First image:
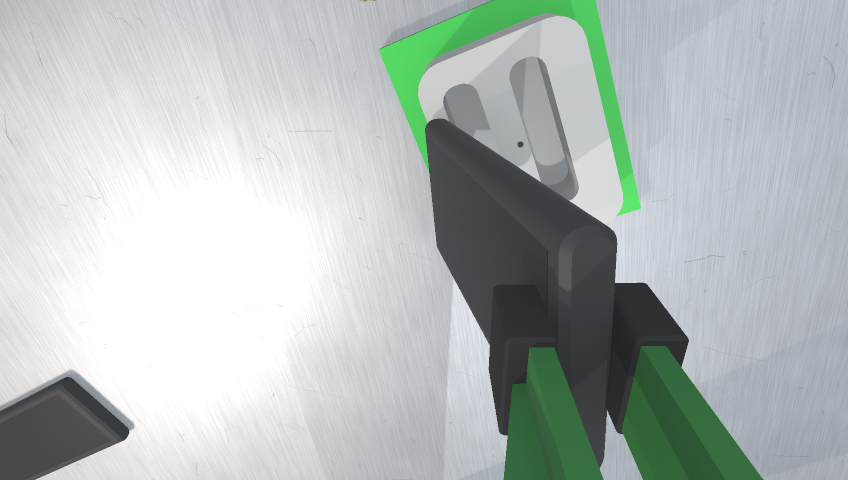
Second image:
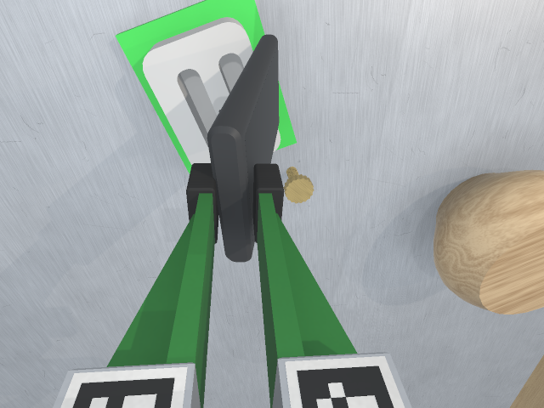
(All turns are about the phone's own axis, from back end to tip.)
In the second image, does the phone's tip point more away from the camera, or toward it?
Away

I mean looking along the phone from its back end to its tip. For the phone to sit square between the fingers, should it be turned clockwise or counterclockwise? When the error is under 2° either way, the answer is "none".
Clockwise
